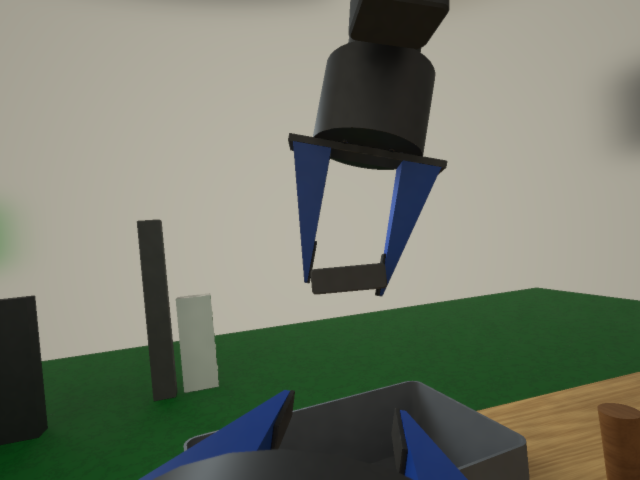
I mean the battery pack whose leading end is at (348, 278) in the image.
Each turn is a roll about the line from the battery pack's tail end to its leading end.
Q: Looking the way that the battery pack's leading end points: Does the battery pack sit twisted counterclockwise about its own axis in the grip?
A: no
